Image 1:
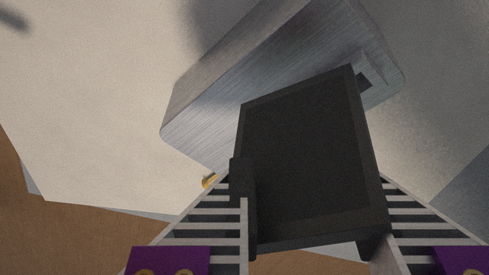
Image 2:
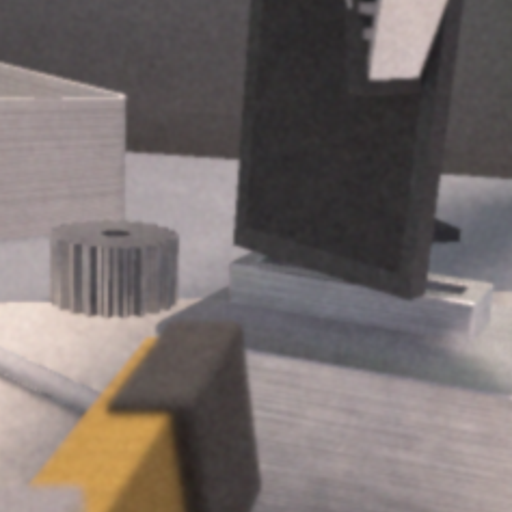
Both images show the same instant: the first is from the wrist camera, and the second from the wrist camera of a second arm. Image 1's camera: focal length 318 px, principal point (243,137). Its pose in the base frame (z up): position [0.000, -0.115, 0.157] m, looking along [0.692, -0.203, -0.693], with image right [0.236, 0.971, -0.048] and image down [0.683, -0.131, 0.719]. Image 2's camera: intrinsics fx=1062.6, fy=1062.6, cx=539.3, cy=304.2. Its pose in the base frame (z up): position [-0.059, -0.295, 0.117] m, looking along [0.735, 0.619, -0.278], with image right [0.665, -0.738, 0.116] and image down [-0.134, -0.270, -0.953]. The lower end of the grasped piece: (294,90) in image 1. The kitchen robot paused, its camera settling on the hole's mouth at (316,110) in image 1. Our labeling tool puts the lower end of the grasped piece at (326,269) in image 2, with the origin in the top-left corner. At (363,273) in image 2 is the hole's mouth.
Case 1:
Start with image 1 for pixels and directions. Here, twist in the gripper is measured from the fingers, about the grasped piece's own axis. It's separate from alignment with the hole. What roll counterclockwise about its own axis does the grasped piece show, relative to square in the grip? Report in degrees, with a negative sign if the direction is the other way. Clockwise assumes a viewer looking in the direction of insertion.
+30
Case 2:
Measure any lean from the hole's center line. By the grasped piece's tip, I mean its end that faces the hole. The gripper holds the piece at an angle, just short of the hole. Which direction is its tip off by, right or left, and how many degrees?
Right, 3 degrees
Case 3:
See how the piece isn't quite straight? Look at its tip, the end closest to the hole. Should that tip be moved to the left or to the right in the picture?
Left
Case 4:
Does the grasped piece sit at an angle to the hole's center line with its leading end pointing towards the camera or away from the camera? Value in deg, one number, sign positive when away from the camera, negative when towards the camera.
0
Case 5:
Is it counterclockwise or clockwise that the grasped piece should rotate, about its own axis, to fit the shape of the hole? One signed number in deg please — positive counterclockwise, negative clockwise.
+15
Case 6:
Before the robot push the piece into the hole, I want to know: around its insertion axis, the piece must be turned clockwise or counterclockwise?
Counterclockwise
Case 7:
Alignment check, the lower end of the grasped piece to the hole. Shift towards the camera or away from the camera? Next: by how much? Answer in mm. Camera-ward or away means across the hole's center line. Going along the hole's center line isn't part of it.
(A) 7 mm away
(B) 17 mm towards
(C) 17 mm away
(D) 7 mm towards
C
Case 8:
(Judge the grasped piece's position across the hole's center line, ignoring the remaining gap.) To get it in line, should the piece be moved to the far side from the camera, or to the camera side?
To the far side from the camera, 17 mm.
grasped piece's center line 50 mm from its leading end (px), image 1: (297,198)
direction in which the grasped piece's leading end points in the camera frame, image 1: [0.09, -0.73, 0.68]
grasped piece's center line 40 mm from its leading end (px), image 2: (345,82)
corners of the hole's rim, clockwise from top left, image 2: (256,261), (272,253), (470,285), (460,294)
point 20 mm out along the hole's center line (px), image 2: (369,188)
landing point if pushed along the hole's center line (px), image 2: (325,291)
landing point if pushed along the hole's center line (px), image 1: (293,83)
